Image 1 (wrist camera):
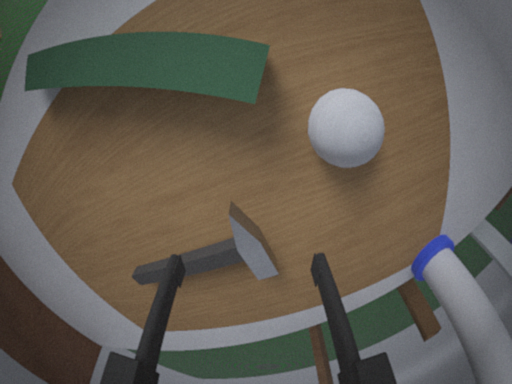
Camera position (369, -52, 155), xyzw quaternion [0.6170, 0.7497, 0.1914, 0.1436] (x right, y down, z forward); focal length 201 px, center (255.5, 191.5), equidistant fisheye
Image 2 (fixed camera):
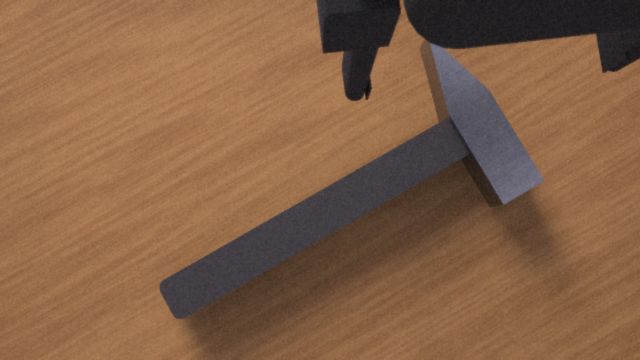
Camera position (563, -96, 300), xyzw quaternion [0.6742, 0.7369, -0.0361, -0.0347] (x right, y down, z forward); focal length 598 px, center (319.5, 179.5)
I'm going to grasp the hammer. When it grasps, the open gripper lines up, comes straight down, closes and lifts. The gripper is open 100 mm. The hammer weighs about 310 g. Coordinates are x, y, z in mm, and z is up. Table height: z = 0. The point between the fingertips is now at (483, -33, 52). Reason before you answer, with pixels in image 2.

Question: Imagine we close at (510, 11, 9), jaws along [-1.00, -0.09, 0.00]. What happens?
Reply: Open fingertips: (542, 50) and (551, 252)
Their height above the table: 9 mm
Way in: clear.
The fingers overlap it by 13 mm from their tips.
They only catch its edge, so the first finger pushes it aside.
Answer: A finger catches its edge, and pushes it aside.
